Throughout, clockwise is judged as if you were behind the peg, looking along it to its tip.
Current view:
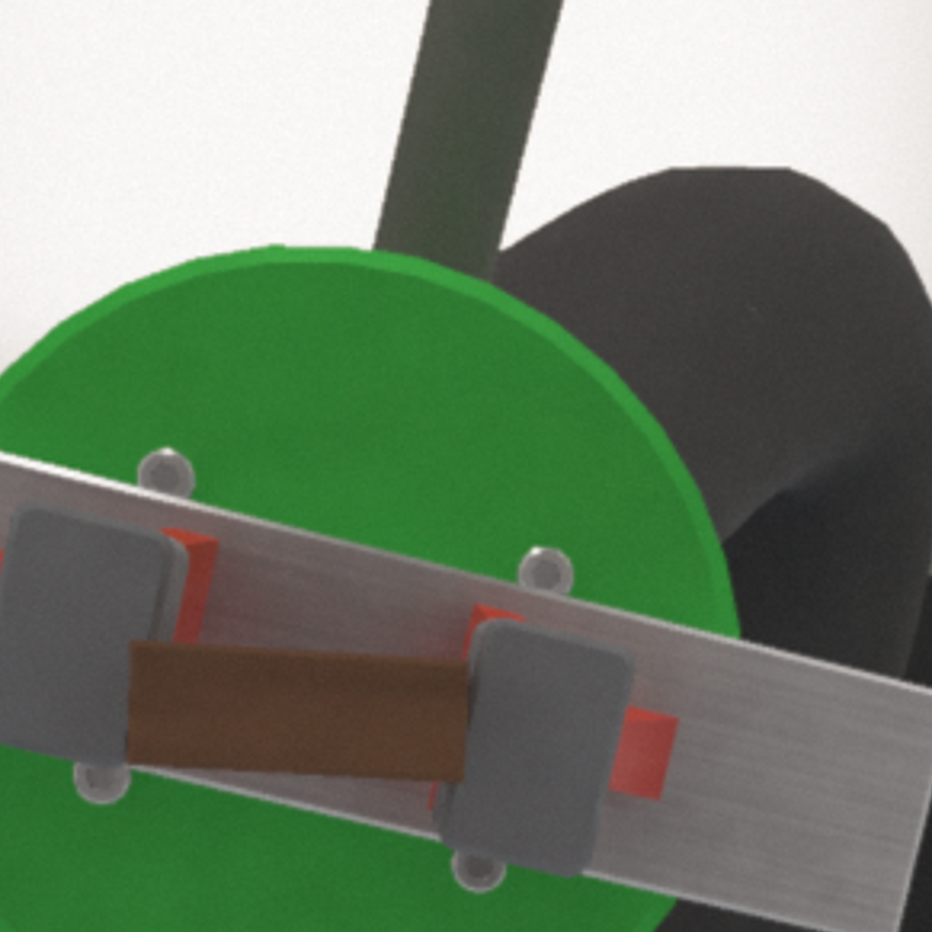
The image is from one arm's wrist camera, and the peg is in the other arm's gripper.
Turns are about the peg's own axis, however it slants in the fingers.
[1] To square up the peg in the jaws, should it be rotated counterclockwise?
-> yes
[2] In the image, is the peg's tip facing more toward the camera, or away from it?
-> toward
